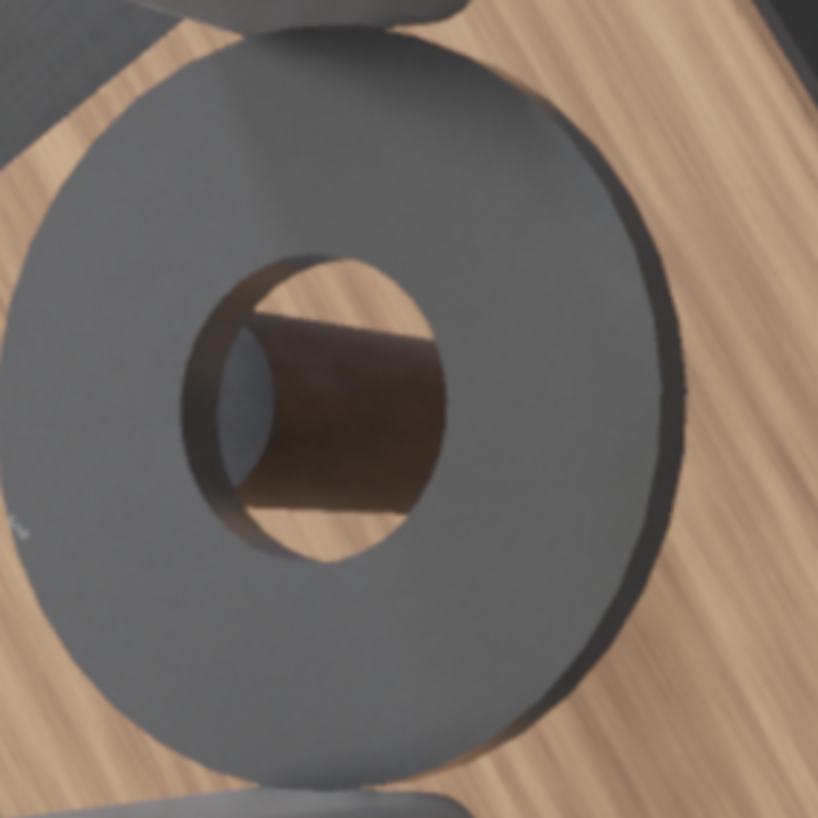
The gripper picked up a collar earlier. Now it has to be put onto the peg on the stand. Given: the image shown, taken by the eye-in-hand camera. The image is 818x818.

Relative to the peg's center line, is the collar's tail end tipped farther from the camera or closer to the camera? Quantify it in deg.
0°

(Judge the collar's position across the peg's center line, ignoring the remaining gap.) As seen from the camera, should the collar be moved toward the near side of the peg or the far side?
far

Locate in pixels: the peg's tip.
(185,403)

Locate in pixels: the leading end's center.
(346,412)

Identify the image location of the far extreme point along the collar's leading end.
(37,380)

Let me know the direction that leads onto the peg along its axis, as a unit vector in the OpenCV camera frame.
[0.36, 0.00, 0.93]

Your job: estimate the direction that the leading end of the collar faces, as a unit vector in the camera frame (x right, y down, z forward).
[0.36, 0.00, 0.93]

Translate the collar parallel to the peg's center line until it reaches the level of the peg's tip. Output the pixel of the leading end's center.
(414,419)
